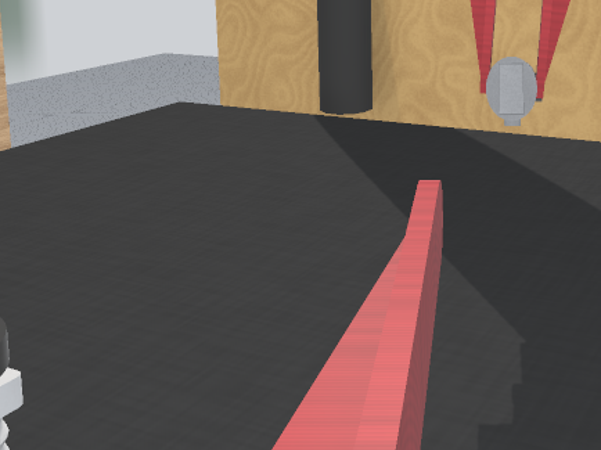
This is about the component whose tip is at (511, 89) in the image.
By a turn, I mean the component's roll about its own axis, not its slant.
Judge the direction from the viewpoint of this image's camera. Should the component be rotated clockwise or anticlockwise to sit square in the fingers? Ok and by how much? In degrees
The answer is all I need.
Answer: Clockwise, 5°
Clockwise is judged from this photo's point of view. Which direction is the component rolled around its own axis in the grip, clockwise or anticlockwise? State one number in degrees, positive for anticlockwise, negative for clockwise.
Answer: 5
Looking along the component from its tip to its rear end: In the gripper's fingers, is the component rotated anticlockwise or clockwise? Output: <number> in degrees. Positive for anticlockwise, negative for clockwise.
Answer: 5
